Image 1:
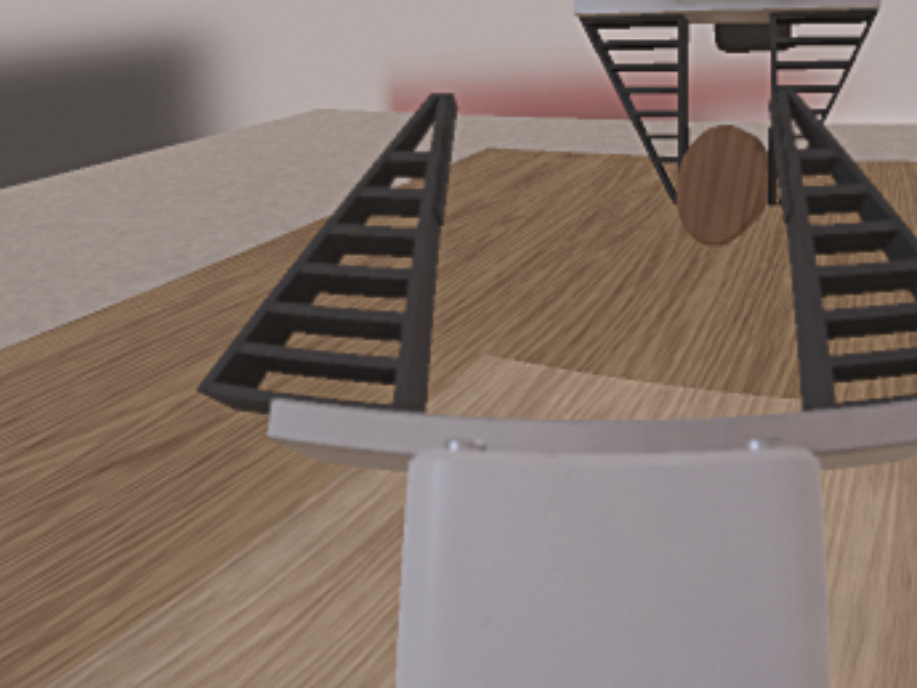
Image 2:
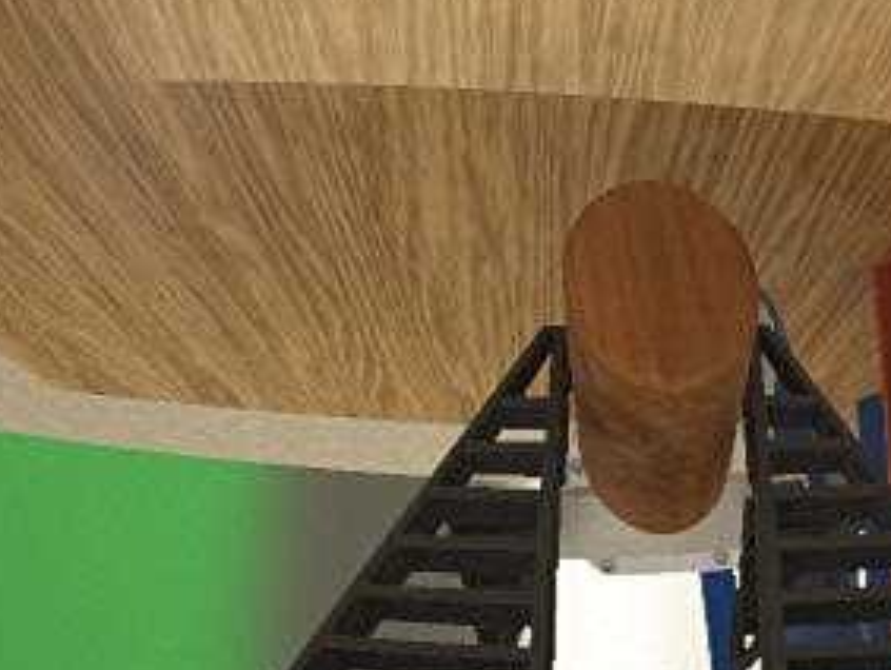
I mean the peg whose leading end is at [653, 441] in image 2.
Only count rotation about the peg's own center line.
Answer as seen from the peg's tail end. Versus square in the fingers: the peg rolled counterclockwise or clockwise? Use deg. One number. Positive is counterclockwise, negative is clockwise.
9

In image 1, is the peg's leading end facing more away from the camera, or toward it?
Toward
